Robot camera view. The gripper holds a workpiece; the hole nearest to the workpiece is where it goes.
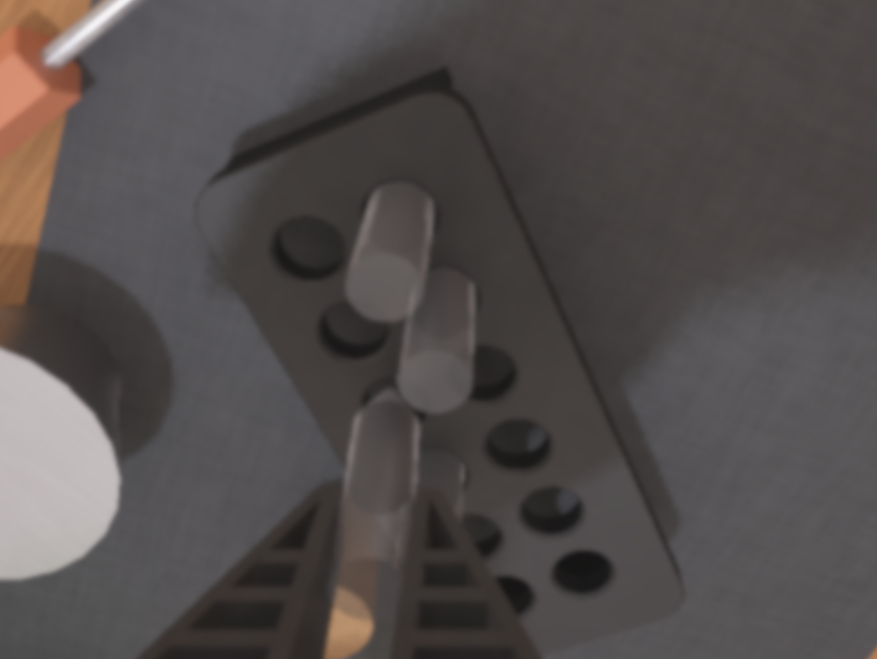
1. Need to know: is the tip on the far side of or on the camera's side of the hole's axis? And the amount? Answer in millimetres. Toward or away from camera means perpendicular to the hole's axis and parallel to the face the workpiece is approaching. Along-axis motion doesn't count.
4.3 mm to the camera's side

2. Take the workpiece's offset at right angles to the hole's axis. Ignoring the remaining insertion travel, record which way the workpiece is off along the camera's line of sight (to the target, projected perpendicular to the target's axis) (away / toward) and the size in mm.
Toward, 4.3 mm

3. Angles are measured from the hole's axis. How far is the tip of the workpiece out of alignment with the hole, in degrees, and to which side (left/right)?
2.1 degrees, left

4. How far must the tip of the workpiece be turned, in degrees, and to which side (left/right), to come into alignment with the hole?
2.1 degrees, right
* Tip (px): (389, 395)
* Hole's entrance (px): (396, 407)
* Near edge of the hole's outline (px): (400, 380)
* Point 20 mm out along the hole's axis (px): (385, 472)
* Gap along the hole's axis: 2.3 mm
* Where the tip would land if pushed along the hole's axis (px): (391, 388)
